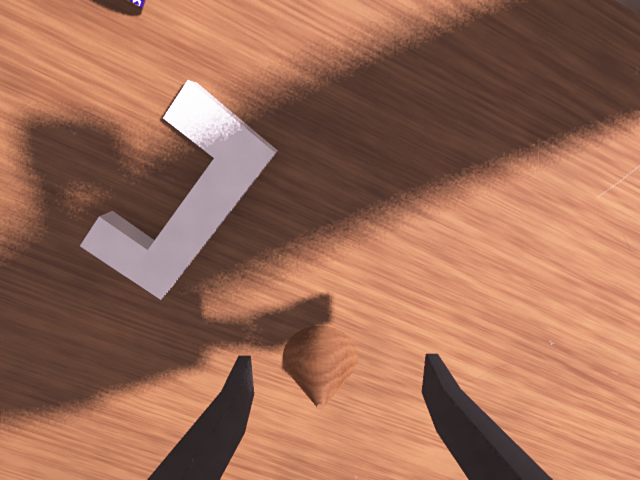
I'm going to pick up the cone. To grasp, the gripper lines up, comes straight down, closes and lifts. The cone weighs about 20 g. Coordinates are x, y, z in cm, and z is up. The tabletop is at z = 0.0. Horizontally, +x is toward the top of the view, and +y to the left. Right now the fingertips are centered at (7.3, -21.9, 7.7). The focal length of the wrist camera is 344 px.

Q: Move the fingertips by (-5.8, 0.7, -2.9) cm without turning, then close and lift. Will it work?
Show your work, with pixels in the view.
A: Open fingertips: (255, 423) and (386, 422)
Their height above the table: 4.8 cm
Way in: clear.
Between the pads: nothing. They close 0.5 cm short of it.
Answer: No.
